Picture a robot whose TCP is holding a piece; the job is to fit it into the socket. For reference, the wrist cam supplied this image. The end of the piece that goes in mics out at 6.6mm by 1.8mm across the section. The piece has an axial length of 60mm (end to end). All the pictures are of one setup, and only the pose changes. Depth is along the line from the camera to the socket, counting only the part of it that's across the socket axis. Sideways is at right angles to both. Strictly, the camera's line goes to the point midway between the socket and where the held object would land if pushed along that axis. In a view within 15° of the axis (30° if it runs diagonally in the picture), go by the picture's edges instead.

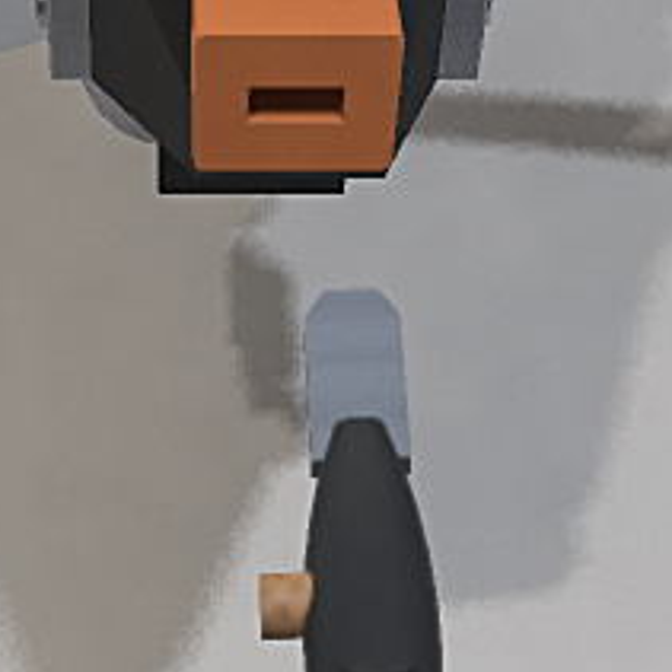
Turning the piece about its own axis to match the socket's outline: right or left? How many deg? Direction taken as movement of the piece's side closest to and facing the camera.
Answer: Right, 4°
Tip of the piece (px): [349, 294]
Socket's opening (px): [296, 104]
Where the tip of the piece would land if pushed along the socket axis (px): [327, 83]

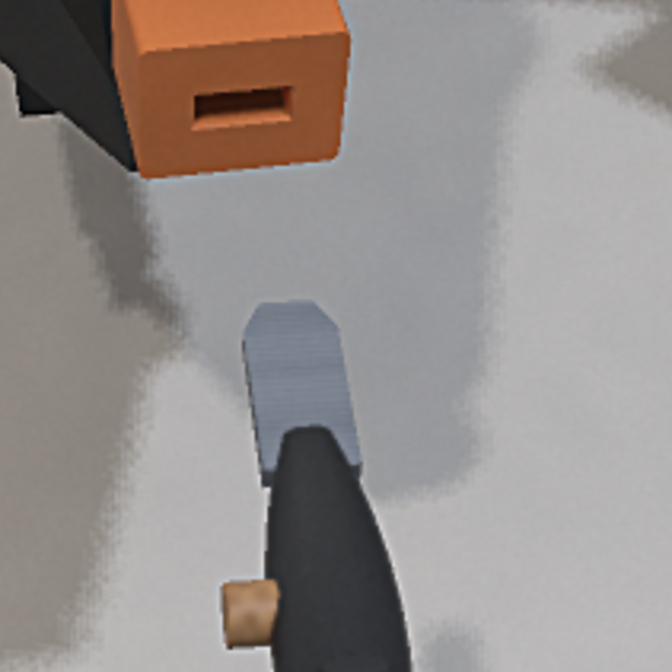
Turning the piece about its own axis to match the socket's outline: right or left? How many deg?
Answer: Right, 1°
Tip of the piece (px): [285, 307]
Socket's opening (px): [242, 107]
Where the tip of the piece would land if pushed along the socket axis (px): [224, 96]

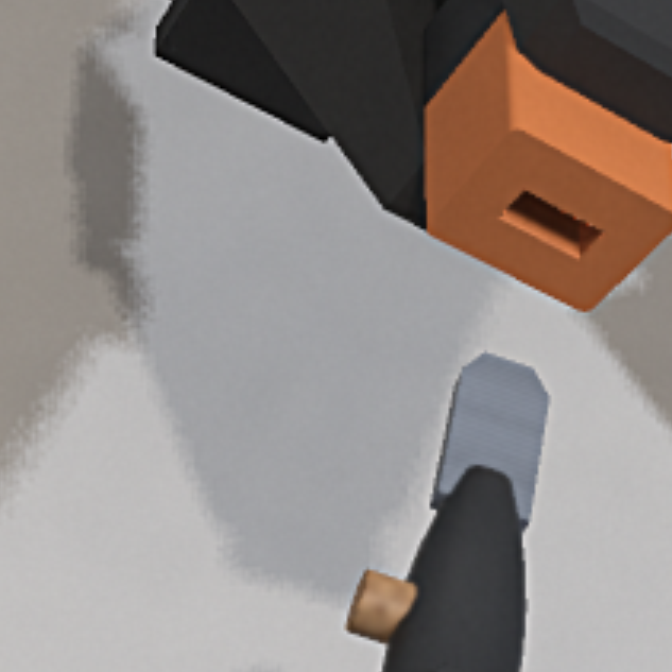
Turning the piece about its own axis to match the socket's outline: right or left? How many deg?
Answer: Right, 16°
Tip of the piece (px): [506, 365]
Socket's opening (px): [552, 225]
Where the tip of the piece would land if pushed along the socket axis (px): [500, 215]

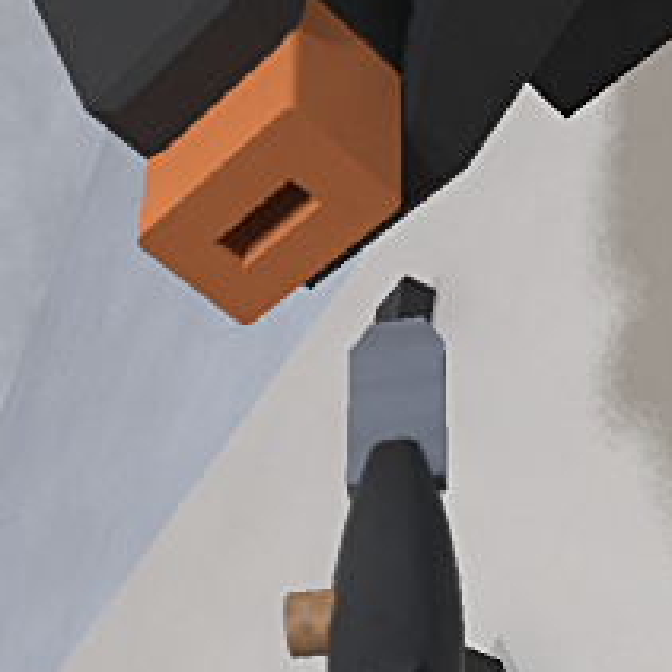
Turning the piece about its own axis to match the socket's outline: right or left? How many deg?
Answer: Left, 34°
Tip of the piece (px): [397, 325]
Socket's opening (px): [266, 223]
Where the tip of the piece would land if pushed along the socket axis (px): [398, 267]

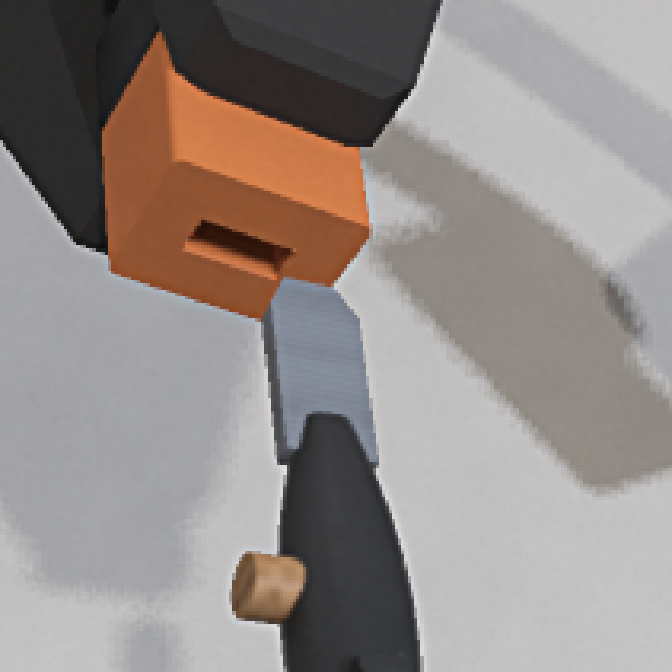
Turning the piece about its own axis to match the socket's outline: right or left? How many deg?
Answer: Right, 8°
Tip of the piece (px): [306, 287]
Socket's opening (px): [239, 250]
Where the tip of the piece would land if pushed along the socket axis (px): [297, 214]

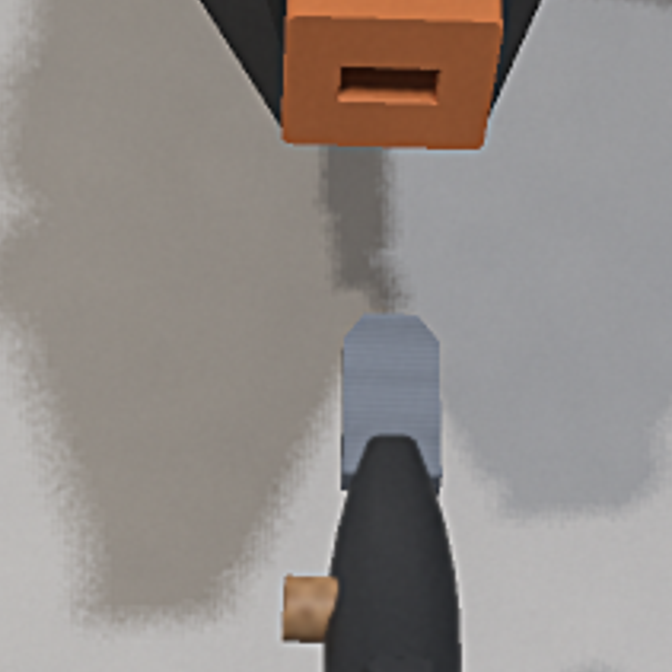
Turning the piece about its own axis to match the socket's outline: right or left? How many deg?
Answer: 0°
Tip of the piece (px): [390, 319]
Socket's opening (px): [388, 85]
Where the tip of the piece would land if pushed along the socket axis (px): [388, 85]

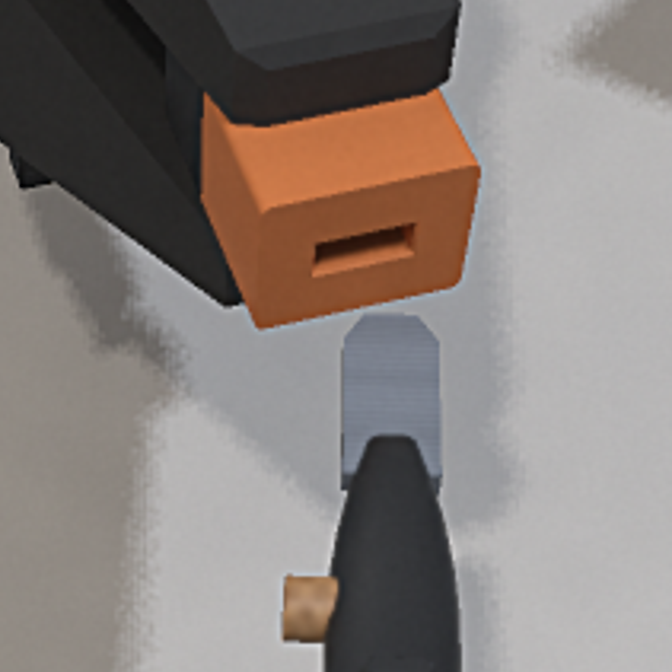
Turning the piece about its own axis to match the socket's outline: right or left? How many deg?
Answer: 0°
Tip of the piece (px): [390, 319]
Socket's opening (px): [365, 249]
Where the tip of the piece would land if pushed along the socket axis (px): [364, 264]

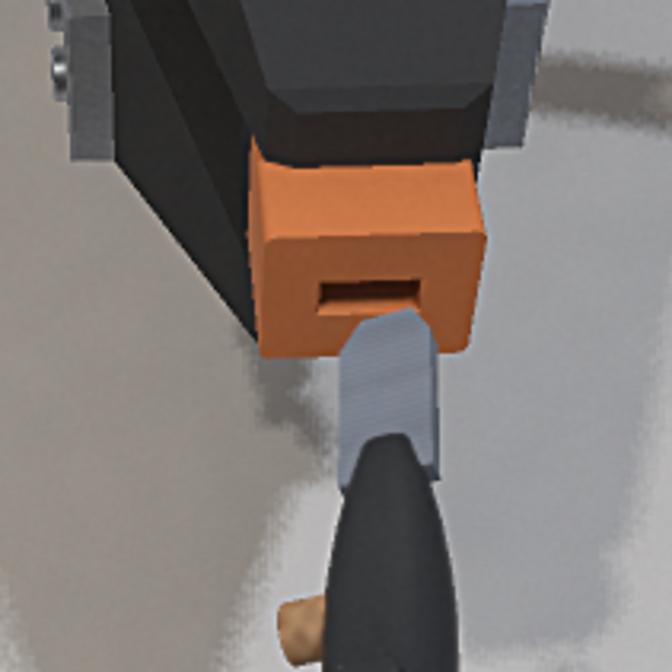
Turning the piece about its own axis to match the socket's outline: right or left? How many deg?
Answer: Right, 24°
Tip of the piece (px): [388, 319]
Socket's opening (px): [369, 297]
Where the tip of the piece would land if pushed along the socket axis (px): [377, 253]
